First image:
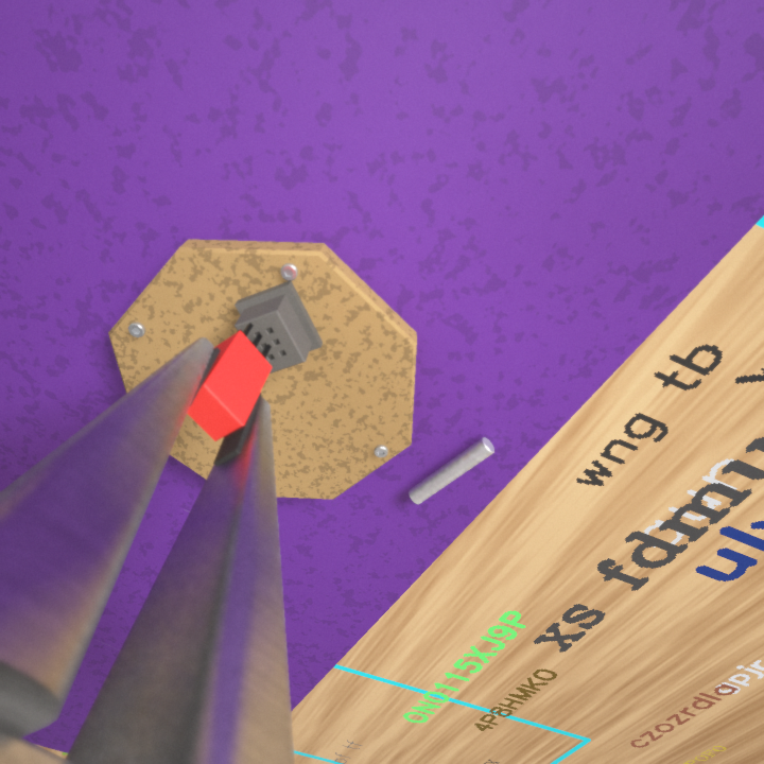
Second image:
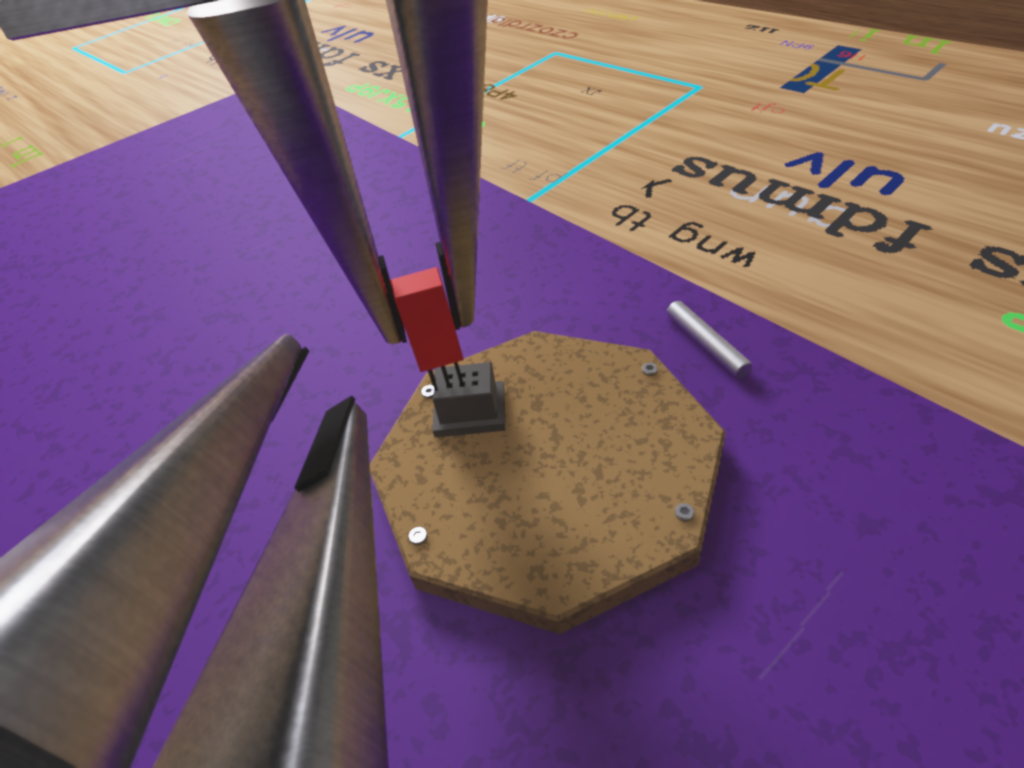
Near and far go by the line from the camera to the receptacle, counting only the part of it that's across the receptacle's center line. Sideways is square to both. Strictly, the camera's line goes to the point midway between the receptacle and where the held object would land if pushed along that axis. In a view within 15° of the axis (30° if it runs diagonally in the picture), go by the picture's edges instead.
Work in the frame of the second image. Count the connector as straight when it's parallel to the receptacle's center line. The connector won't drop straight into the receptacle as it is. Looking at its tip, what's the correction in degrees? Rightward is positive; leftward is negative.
-2°

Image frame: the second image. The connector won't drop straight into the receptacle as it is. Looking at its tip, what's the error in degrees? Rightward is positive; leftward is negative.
+2°

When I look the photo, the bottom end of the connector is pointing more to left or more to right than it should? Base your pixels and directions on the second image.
right

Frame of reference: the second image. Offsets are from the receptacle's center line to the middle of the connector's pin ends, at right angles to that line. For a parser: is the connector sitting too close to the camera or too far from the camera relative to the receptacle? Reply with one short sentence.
It is too close to the camera.

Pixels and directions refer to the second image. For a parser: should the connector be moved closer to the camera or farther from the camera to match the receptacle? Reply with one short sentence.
It should be moved farther from the camera.

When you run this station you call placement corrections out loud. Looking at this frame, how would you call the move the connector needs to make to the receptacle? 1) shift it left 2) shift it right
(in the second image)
2

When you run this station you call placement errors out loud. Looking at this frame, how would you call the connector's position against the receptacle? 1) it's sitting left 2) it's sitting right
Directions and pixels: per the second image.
1

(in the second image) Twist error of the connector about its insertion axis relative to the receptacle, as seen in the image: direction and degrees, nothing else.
counterclockwise 12°

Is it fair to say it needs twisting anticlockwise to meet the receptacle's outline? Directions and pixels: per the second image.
No

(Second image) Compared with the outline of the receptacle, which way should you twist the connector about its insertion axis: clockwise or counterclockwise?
Twist it clockwise.
